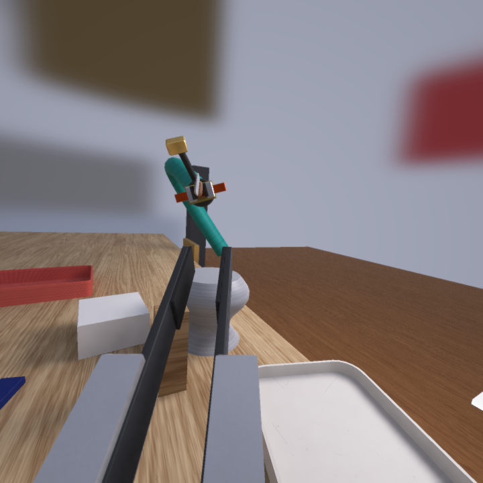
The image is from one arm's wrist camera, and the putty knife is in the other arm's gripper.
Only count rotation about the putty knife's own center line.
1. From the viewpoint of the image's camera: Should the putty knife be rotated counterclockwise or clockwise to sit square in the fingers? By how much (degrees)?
22.3 degrees counterclockwise
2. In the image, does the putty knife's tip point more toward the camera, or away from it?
Toward
